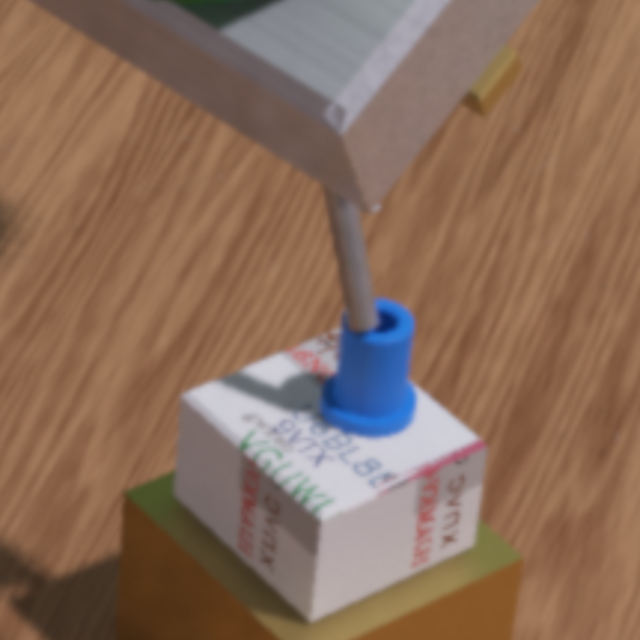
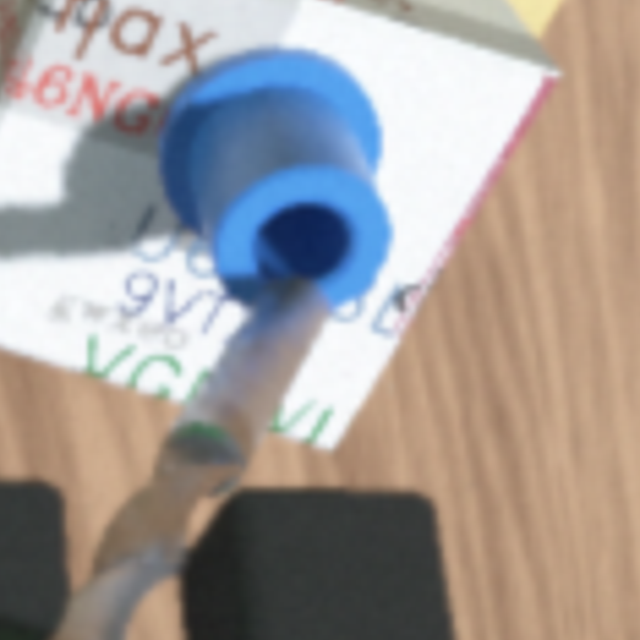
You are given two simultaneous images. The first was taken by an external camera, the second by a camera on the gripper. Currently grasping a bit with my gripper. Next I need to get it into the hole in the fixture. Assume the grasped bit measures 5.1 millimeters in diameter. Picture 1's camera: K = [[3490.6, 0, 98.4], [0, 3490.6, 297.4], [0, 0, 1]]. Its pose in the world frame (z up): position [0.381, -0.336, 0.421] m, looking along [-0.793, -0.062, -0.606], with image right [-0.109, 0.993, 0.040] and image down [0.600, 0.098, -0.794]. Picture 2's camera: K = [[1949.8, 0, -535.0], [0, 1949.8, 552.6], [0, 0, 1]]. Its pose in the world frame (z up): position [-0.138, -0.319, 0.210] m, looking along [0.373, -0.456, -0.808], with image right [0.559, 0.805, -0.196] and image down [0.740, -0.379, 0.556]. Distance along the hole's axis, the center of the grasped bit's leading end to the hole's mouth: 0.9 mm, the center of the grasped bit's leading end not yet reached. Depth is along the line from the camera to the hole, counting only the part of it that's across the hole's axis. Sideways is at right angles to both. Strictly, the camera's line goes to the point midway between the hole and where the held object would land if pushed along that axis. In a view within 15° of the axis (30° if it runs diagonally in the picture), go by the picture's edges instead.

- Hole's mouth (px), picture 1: (378, 319)
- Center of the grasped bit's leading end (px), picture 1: (364, 327)
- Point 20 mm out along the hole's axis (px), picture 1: (389, 219)
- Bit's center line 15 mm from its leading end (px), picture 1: (348, 242)
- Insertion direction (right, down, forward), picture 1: [-0.04, 0.79, 0.61]
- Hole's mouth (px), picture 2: (301, 247)
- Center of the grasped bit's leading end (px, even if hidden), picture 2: (293, 308)
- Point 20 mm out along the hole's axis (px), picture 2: (350, 387)
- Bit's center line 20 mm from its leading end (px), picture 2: (225, 419)
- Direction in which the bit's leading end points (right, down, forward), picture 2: [0.52, -0.44, 0.73]
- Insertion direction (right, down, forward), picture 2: [0.20, -0.56, 0.81]
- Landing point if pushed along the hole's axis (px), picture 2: (292, 302)
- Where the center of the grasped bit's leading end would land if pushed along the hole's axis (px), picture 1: (363, 331)
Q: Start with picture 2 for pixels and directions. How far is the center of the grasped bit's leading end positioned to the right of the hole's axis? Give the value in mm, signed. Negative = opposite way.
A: -1.7
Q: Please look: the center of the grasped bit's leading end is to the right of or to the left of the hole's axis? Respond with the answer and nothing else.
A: Left
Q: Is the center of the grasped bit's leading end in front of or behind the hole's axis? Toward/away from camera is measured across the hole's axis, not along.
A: Behind
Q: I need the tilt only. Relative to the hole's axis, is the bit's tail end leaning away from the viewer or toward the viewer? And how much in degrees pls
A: 12 deg toward
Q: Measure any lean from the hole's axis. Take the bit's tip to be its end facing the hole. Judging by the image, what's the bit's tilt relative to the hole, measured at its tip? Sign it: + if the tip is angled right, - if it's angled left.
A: 16°
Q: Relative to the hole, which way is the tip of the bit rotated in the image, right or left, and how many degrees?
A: Right, 16 degrees
